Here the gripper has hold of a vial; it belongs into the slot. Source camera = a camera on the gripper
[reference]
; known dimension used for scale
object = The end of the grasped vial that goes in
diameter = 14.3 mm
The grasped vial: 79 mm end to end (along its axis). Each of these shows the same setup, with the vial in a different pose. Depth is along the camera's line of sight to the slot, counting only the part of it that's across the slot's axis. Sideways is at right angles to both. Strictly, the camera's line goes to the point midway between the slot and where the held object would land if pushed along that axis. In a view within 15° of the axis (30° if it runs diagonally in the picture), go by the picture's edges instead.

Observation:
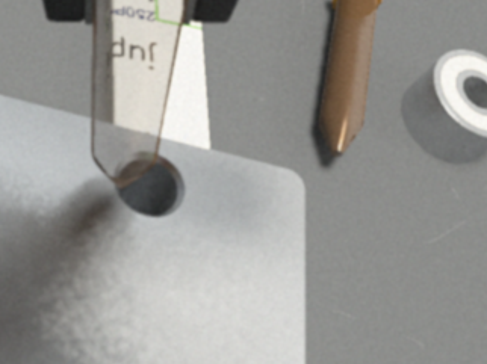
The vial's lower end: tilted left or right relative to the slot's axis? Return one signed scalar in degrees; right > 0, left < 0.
+11.5
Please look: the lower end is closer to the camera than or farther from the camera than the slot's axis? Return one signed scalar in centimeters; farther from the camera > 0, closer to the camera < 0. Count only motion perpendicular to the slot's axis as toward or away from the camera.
-0.63
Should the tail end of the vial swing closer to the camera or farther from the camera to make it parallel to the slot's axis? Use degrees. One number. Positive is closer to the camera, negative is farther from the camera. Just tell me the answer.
-7.3
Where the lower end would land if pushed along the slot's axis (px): [116, 189]
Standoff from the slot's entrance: 0.38 cm

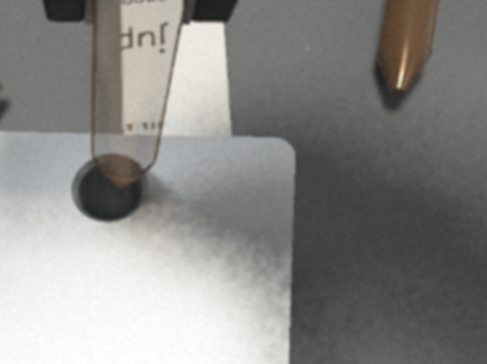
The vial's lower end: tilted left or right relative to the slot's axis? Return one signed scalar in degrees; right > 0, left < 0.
-8.2
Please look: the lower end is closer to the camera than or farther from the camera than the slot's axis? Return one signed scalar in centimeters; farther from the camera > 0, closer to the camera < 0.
+0.02
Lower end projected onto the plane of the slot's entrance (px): [121, 183]
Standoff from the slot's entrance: 0.13 cm

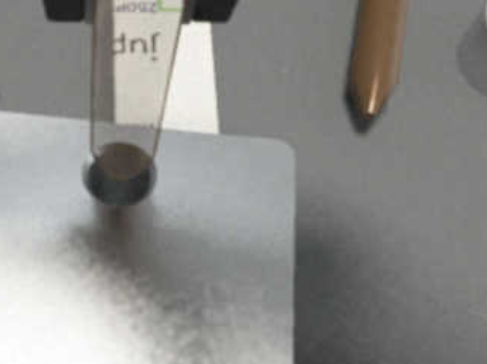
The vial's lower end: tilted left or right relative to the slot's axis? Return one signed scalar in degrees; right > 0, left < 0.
-0.6
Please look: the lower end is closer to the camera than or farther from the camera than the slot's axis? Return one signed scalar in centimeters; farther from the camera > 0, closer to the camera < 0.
-0.25
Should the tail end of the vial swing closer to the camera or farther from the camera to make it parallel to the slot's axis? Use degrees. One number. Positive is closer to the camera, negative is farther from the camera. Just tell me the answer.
-3.7
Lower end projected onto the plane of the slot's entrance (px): [119, 183]
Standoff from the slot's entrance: 0.29 cm

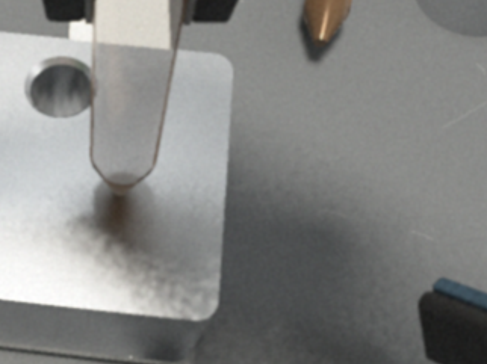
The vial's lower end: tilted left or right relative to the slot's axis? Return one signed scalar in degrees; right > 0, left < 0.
-0.4
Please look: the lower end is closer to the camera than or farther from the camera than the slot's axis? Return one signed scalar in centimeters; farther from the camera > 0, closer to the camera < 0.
-2.81
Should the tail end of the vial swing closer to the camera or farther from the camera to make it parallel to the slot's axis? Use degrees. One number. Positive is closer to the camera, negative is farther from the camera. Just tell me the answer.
+2.4
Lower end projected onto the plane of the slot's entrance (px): [119, 189]
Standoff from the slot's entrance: 0.02 cm

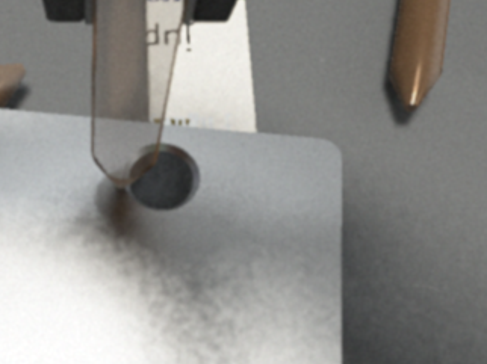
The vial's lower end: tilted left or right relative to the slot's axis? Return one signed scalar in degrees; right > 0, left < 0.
-1.1
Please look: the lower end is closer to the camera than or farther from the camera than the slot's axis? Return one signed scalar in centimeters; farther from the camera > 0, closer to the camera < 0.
-0.31
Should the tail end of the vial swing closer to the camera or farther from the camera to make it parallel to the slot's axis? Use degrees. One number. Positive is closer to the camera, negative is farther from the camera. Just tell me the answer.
0.0
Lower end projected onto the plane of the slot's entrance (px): [121, 183]
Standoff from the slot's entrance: 0.12 cm

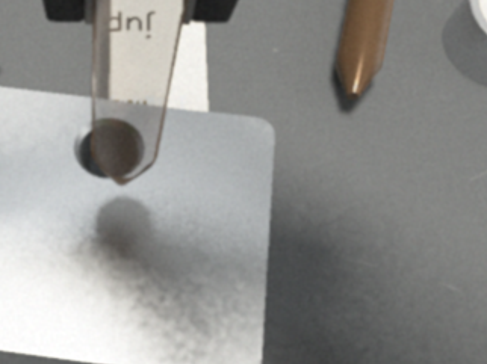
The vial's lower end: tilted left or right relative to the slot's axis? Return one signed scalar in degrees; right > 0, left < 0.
0.0
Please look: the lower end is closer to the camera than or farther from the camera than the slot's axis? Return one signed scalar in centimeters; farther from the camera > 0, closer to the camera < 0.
-1.48
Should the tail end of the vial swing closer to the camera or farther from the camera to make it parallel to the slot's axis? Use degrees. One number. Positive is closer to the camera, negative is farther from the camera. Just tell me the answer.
-0.6
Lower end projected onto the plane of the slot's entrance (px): [119, 200]
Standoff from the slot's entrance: 1.00 cm

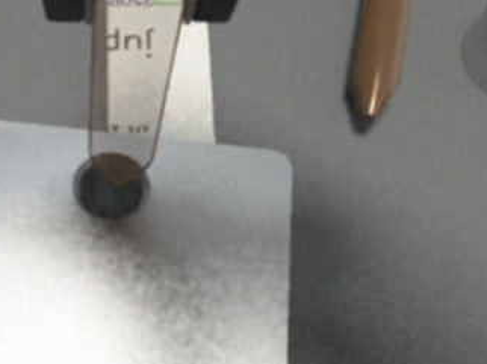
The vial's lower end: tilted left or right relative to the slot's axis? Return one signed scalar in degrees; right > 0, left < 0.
-0.5
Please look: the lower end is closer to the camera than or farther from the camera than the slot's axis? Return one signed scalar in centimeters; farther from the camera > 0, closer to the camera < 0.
+0.17
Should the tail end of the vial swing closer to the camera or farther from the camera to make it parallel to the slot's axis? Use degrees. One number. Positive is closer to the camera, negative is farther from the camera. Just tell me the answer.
-0.2
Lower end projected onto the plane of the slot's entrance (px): [118, 180]
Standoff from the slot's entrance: 0.02 cm

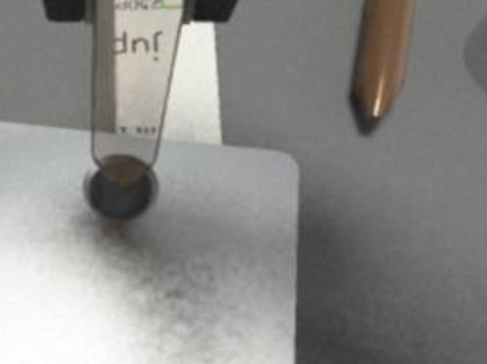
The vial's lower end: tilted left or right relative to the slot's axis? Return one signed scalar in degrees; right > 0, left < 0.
0.0
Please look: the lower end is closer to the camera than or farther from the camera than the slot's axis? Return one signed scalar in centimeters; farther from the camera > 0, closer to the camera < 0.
0.00
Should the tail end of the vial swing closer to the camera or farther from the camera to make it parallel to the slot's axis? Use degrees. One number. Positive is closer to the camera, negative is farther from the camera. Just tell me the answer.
0.0
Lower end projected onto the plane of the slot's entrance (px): [120, 187]
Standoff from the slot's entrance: 0.26 cm
